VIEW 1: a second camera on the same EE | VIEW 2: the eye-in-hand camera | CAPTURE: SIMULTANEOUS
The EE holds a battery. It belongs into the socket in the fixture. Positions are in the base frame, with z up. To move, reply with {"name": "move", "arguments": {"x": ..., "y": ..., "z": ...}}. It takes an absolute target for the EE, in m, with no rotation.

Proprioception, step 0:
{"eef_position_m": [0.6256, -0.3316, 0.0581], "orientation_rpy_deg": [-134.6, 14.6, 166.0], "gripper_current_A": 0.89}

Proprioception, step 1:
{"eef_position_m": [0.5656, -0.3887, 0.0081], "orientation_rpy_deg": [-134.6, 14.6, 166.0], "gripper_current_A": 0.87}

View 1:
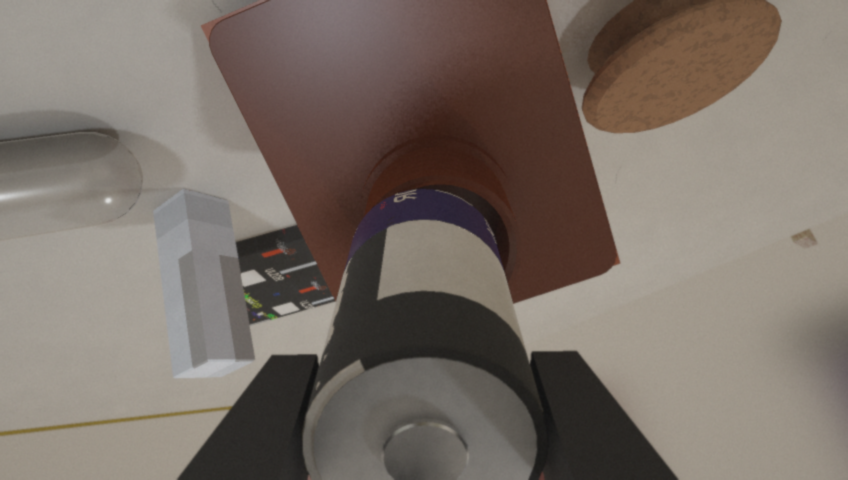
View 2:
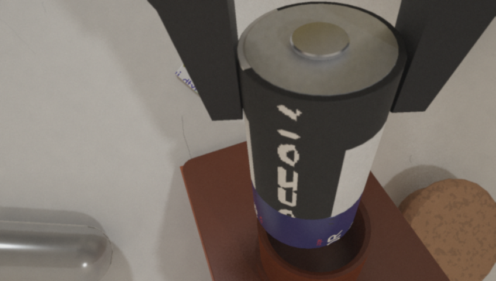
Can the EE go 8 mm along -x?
{"name": "move", "arguments": {"x": 0.5576, "y": -0.3887, "z": 0.0081}}

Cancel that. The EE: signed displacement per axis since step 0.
[-0.0600, -0.0571, -0.0500]

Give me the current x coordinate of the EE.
0.5656 m

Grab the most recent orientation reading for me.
[-134.6, 14.6, 166.0]
